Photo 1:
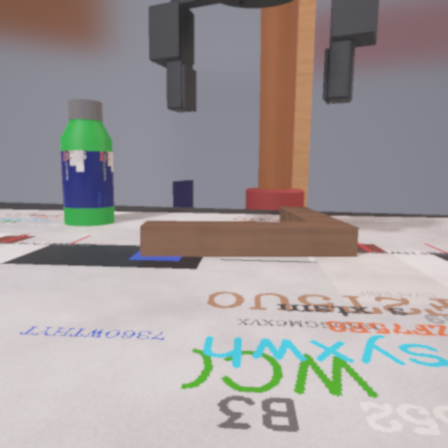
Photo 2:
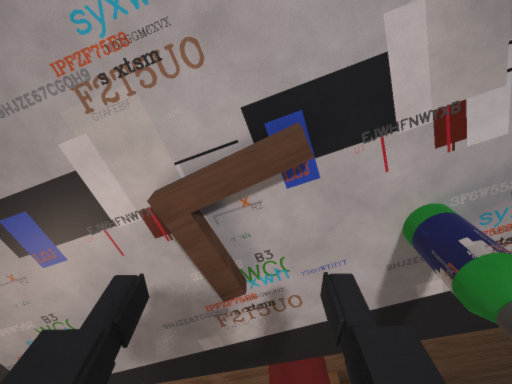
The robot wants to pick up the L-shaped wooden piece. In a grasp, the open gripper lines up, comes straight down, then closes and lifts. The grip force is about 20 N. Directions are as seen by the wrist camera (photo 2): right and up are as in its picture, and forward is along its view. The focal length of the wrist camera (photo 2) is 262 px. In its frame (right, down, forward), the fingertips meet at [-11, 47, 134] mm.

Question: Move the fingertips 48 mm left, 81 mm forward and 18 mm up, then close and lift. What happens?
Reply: It's held firmly, and lifts cleanly.

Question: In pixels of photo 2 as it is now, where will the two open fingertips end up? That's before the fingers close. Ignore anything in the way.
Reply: [129, 227] and [238, 226]

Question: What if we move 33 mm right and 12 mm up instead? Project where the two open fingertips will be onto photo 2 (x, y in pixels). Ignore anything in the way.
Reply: [211, 262] and [386, 261]

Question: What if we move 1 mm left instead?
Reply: [145, 285] and [320, 283]

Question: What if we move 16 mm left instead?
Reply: [115, 284] and [290, 282]

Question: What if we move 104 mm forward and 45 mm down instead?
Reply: [194, 294] and [293, 293]

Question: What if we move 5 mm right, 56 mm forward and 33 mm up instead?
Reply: [185, 212] and [308, 211]

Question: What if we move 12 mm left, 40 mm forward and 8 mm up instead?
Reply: [153, 251] and [288, 250]

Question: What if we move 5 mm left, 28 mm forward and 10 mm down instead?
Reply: [157, 286] and [302, 284]

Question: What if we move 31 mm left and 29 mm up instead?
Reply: [86, 228] and [260, 227]
